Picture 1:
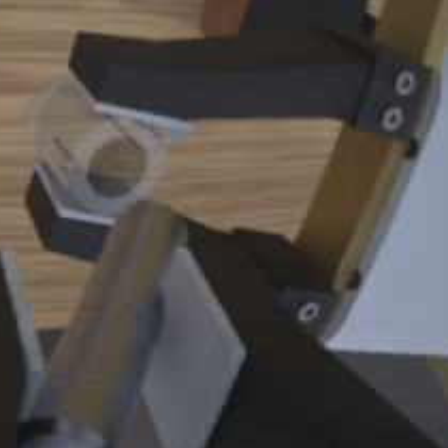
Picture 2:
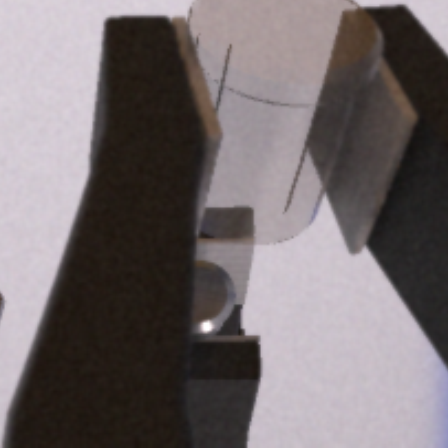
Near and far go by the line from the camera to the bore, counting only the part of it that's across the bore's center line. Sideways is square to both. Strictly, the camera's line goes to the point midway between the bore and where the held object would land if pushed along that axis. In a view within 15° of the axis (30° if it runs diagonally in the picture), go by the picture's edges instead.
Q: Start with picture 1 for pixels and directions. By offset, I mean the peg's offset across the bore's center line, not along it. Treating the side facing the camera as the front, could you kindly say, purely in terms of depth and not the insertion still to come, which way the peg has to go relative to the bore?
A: Toward the back

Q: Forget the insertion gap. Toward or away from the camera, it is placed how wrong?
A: Too much toward the camera

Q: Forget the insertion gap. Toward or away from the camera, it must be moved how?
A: Away from the camera

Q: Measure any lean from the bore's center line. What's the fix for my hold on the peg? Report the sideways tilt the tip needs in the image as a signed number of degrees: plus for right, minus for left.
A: -27°

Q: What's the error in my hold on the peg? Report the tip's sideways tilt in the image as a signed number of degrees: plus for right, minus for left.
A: 27°

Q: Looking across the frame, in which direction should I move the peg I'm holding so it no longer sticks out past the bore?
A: To the right.

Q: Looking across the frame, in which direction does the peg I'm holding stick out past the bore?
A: To the left.

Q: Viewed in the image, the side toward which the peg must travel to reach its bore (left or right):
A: Right
